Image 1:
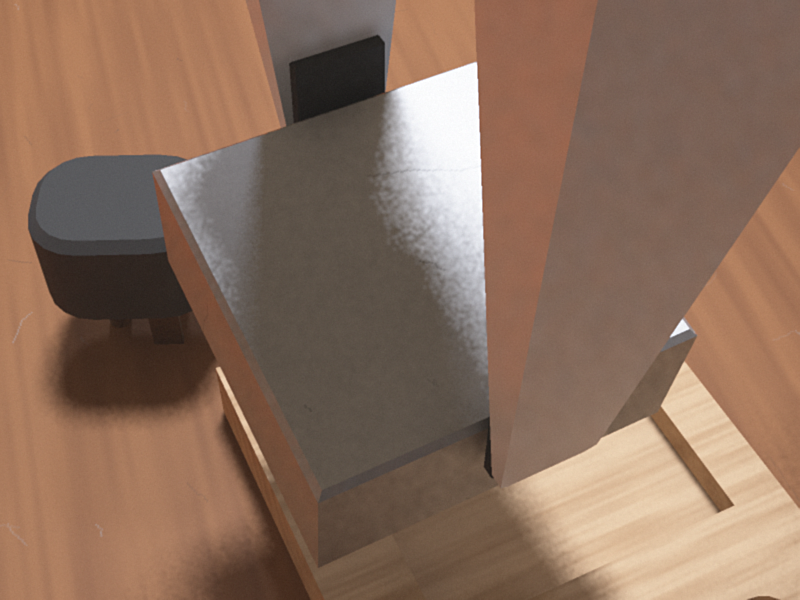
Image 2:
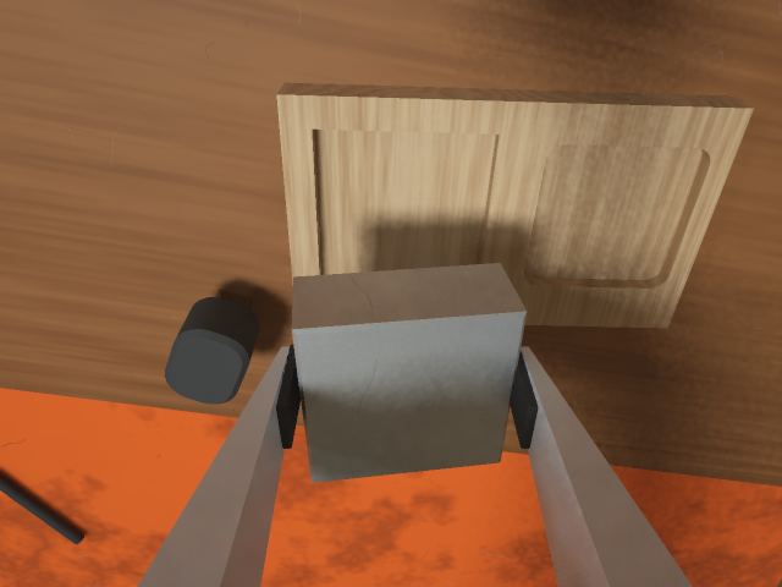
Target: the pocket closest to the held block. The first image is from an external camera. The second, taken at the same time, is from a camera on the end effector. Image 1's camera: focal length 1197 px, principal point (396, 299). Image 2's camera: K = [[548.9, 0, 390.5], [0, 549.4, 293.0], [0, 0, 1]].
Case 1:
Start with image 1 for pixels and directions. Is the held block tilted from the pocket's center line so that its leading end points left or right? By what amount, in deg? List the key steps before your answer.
Leading end at (406, 337)
20 mm back along its center line: (415, 265)
If it were straight, that would be at (408, 252)
The difference has a component of 8.5 px right
At about 7.03 px/mm, that's 8.5 / 7.03 = 1.2 mm
Its rear end leans asin(1.2 / 20) = 3° that way, so its leading end points left
Final answer: 3° left
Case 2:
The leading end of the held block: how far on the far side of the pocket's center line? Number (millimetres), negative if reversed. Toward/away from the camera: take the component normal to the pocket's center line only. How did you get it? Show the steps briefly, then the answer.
Image 1: leading end at (406, 337), pocket at (514, 439)
Image 2: leading end at (397, 347), pocket at (402, 216)
Let g be the gap along the axis, d the offset away from image 1's camera, and s the offset to the right in image 1
s ≈ -19.8 mm
In image 1 it looks 12.8 mm out along the axis: 0.55 g + 0.83 d + 0.07 s = 12.8
In image 2 it looks 38.7 mm out along the axis: 0.44 g - 0.53 d - 0.72 s = 38.7
Solving: g = 42.3 mm, d = -11.0 mm
Final answer: -11.0
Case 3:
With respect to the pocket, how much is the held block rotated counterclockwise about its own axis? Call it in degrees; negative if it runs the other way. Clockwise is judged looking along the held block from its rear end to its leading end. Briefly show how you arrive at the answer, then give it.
Across its leading end, its midline runs from (244, 403) to (555, 276)
Matched to the pocket, that would run from (242, 399) to (557, 280)
So it's rolled about 2° counterclockwise
Final answer: 2
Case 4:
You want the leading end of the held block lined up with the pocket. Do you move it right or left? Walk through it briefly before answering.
Leading end at (406, 337), pocket at (514, 439)
Gap along the axis ≈ 42.2 mm
Pushed straight in, it lands at (402, 478)
Its miss has a component of 107.2 px left
Scale that way ≈ 5.41 px/mm
Offset = 107.2 / 5.41 = 19.8 mm
Final answer: Right
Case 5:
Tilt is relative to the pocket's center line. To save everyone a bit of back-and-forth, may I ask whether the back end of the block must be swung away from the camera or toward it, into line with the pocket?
Away
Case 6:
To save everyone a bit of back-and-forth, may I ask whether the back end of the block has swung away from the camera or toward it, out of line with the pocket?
Toward
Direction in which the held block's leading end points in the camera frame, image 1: [-0.06, 0.54, 0.84]
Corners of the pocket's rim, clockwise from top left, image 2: (311, 129), (499, 134), (477, 290), (320, 286)
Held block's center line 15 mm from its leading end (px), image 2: (404, 382)
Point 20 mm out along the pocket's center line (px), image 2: (403, 245)
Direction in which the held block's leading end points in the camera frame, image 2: [-0.13, -0.56, 0.82]
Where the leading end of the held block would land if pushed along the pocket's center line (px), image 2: (396, 273)
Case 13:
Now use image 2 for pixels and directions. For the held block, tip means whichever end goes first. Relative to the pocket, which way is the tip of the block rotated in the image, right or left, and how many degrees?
Left, 7 degrees
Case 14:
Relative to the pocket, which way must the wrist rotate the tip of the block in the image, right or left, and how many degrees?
Right, 7 degrees
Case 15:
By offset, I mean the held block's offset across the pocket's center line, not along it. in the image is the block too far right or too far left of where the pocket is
too far left
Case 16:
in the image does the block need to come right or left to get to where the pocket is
right
